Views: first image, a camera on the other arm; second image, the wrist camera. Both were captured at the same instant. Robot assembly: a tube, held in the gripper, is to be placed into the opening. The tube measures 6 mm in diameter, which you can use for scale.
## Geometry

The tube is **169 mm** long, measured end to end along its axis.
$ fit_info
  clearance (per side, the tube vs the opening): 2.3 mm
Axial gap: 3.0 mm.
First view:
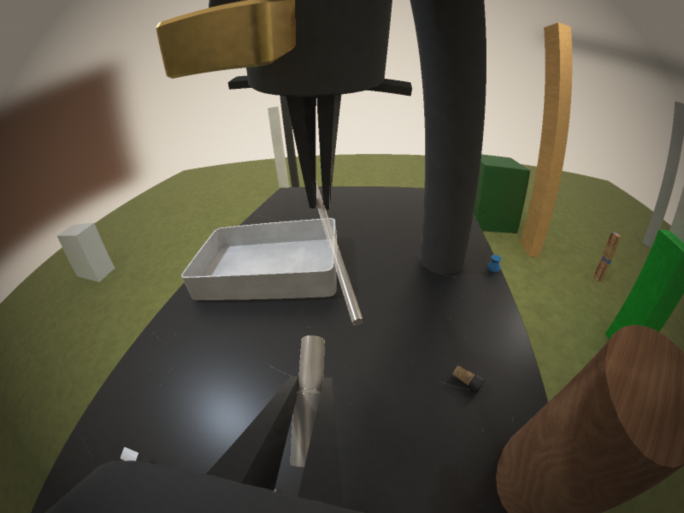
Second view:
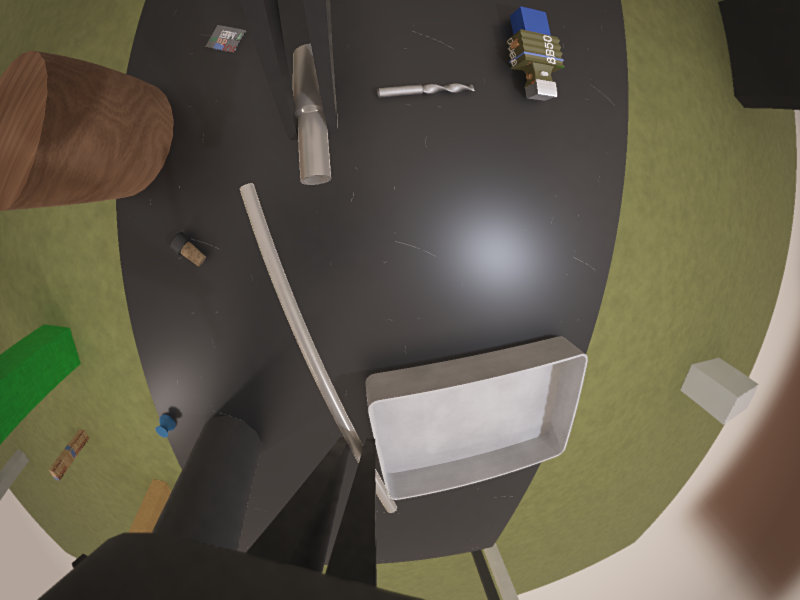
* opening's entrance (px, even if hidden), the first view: (313, 340)
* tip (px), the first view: (357, 322)
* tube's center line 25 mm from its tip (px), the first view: (346, 287)
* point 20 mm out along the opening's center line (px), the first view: (314, 310)
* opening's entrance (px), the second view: (315, 180)
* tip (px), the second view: (246, 186)
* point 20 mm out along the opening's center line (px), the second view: (319, 224)
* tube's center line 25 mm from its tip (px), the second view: (266, 244)
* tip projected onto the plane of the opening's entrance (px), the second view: (246, 179)
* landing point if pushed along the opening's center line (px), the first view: (358, 326)
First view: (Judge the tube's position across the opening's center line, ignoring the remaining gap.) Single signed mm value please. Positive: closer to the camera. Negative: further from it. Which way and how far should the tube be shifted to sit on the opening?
-18.8
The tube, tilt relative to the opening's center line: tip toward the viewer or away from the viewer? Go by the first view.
toward
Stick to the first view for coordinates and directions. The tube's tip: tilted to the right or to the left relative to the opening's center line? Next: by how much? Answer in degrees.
13° right
